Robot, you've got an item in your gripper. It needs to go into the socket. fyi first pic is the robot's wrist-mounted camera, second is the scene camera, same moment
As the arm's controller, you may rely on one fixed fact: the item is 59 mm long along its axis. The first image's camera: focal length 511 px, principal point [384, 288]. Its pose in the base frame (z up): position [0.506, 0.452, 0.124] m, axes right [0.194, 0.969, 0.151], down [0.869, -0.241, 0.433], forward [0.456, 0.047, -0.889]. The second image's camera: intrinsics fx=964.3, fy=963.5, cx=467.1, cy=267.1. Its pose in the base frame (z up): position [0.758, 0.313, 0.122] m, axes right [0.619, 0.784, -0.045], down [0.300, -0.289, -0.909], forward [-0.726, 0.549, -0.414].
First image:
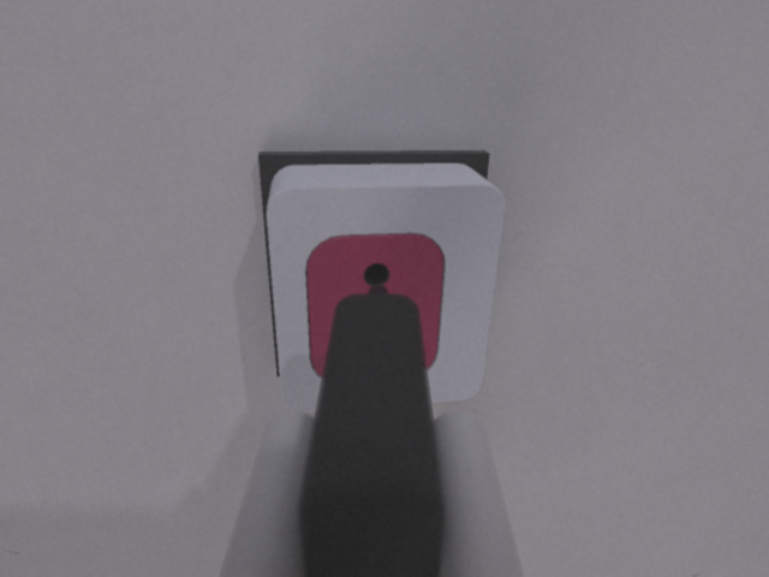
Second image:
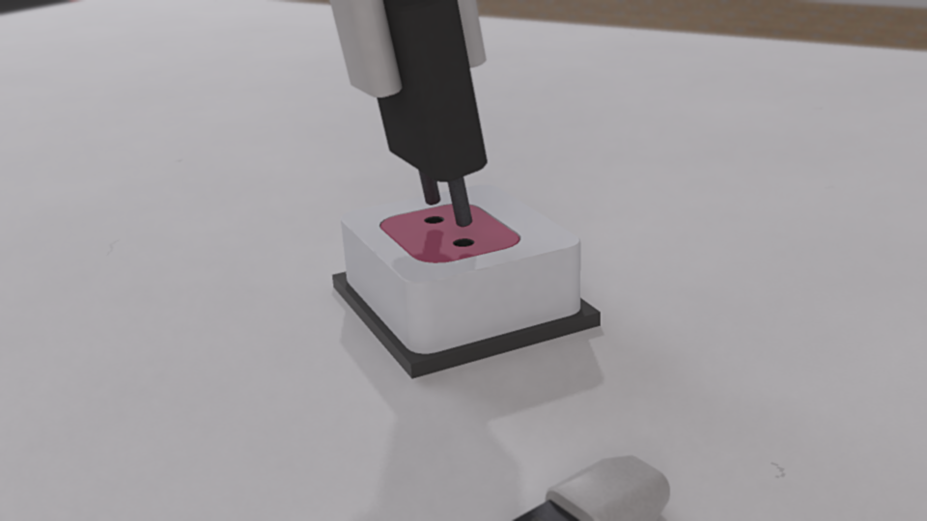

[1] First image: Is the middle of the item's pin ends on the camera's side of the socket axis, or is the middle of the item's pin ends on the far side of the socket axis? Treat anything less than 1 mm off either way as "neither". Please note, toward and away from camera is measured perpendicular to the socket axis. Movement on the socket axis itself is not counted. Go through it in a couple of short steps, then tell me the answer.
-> The first image: tip at [378, 332], socket at [376, 313]
The second image: tip at [448, 213], socket at [448, 230]
Let g be the gap along the axis, d the offset away from the first image's camera, and s the offset to the right in the first image
s ≈ -0.6 mm
In the first image it looks 4.0 mm out along the axis: 0.5 g + 0.87 d = 4.0
In the second image it looks 4.8 mm out along the axis: 0.93 g - 0.3 d + 0.23 s = 4.8
Solving: g = 5.7 mm, d = 1.3 mm
Final answer: Far side

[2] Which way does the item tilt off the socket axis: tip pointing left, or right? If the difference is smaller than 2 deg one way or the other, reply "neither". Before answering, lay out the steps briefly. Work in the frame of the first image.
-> Tip at [378, 332]
50 mm back along its center line: [374, 531]
If it were straight, that would be at [432, 529]
The difference has a component of 56.6 px left
At about 7.78 px/mm, that's 56.6 / 7.78 = 7.3 mm
Its tail end leans asin(7.3 / 50) = 8° that way, so its tip points right
Final answer: Right

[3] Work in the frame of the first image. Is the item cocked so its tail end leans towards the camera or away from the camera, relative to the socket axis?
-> Towards
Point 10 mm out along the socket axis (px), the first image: [382, 336]
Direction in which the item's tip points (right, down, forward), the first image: [0.00, -0.43, 0.90]
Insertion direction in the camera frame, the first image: [-0.15, -0.43, 0.89]
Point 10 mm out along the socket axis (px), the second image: [446, 196]
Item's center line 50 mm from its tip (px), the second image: [409, 28]
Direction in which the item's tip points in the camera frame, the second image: [0.18, 0.87, 0.46]
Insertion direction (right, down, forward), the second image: [0.05, 0.91, 0.41]
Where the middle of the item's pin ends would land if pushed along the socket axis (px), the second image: [449, 232]
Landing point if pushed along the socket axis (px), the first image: [374, 319]
